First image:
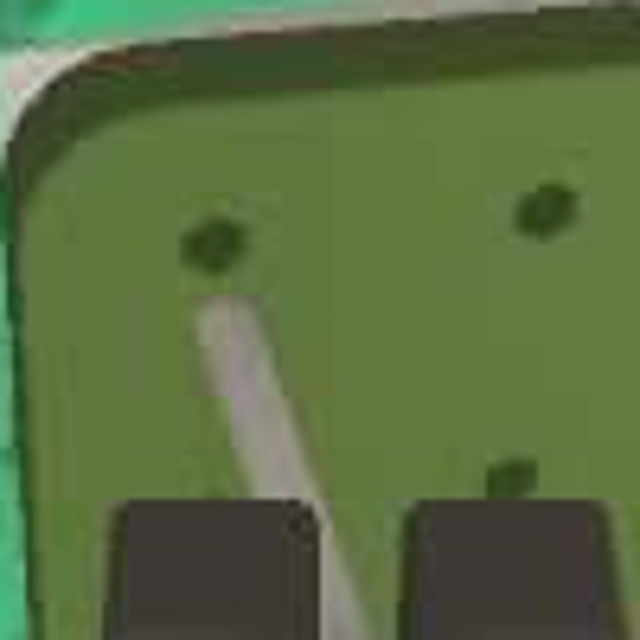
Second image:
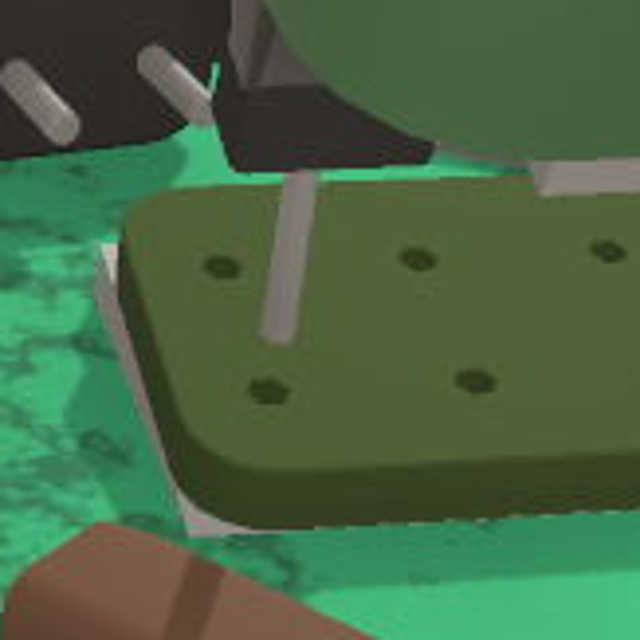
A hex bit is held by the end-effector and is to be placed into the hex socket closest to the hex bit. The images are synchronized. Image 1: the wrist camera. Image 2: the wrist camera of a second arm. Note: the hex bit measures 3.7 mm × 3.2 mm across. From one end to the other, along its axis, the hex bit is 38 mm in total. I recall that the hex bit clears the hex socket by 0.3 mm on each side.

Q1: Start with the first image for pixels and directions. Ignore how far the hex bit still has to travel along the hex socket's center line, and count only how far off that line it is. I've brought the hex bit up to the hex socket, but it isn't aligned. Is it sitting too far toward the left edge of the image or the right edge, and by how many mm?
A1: The left edge, 1.1 mm

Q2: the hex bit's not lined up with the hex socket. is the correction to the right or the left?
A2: to the right

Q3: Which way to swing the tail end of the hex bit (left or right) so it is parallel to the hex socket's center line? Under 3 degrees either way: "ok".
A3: ok

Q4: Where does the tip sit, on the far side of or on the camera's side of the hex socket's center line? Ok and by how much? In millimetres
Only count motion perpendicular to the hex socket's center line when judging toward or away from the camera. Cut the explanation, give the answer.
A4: camera's side, 0.6 mm

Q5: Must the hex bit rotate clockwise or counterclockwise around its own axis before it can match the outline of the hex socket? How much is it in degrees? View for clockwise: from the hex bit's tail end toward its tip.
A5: Can't tell exactly from this view: probably between 21.0 degrees clockwise and 8.0 degrees counterclockwise. I'd look again from closer, or from another side.
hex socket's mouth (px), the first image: (214, 247)
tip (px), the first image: (222, 320)
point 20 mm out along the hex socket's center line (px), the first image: (285, 442)
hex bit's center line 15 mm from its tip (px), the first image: (277, 475)
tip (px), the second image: (277, 335)
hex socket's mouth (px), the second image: (268, 391)
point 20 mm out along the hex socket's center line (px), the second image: (292, 233)
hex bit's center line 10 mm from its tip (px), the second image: (290, 255)
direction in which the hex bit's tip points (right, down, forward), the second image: [-0.08, 0.82, 0.57]
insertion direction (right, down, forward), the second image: [-0.08, 0.82, 0.57]
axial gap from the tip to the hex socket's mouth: 8.2 mm
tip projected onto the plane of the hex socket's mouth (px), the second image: (268, 398)
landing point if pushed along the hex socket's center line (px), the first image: (196, 245)

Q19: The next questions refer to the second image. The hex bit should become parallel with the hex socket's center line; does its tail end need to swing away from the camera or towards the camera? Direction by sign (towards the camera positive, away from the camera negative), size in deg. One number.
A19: 0.0
